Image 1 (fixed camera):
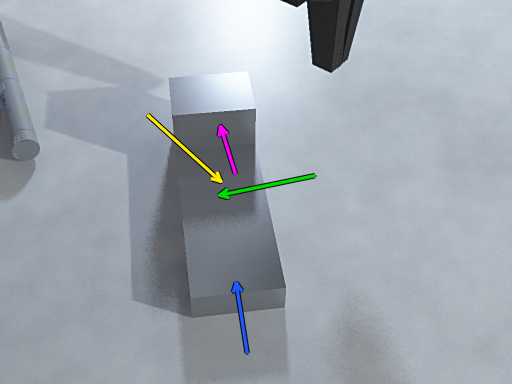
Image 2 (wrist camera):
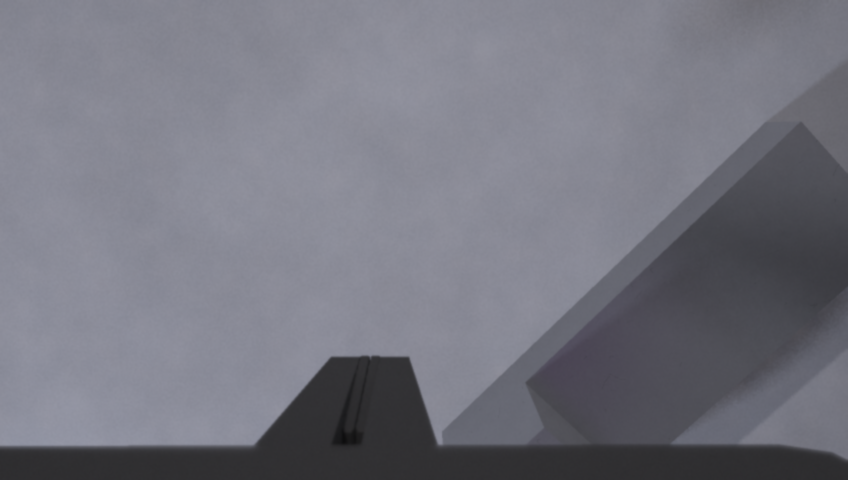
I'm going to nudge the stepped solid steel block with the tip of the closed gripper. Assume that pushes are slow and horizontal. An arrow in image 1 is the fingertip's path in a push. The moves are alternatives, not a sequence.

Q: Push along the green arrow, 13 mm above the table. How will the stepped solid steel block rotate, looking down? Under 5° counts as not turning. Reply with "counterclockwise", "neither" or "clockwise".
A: clockwise

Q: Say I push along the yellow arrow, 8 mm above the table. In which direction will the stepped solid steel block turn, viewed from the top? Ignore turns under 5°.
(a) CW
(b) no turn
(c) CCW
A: a
